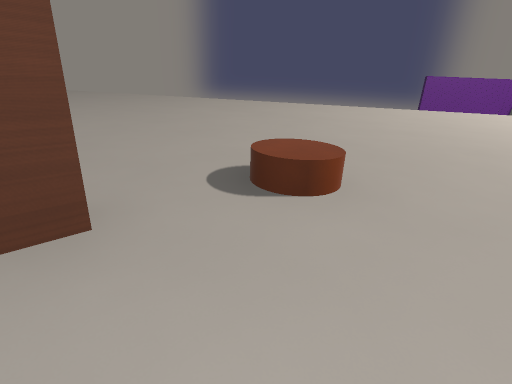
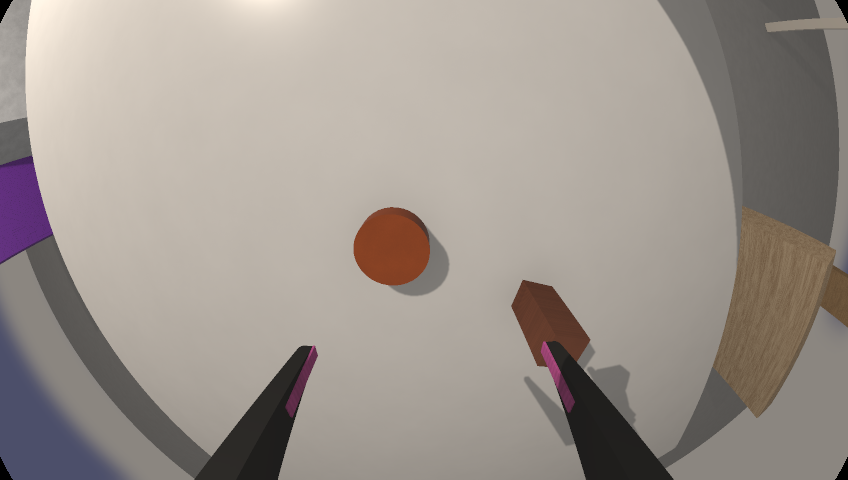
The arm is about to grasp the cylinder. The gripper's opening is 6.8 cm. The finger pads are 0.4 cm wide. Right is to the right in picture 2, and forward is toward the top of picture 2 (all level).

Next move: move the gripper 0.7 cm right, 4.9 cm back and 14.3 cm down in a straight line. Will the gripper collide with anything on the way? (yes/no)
no
